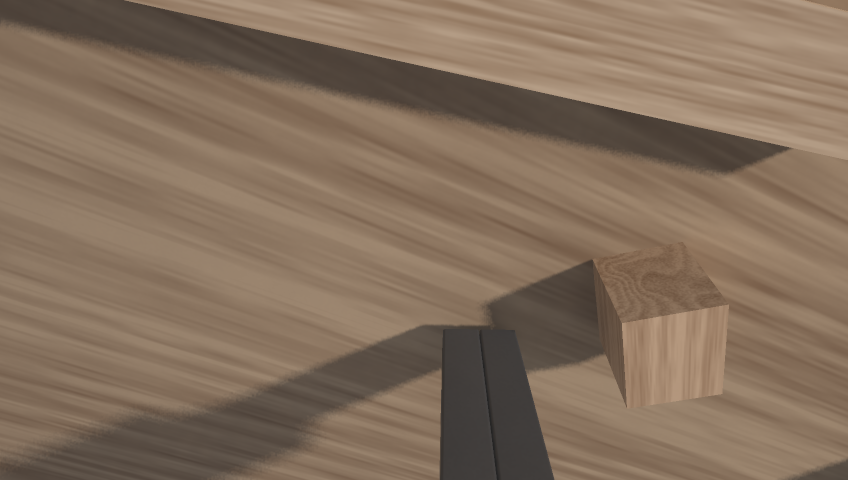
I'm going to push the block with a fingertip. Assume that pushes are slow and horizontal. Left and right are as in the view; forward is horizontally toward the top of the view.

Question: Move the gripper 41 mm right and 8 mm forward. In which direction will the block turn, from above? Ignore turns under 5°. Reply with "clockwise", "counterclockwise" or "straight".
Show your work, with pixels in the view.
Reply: The push goes from (478, 342) to (643, 318).
In the view, it goes mostly right.
The center of mass is at (655, 324). Projected to the push's height, it's at (645, 306).
The push's line passes below the center of mass.
Pushing right, below the center of mass, turns it counterclockwise.
Answer: counterclockwise
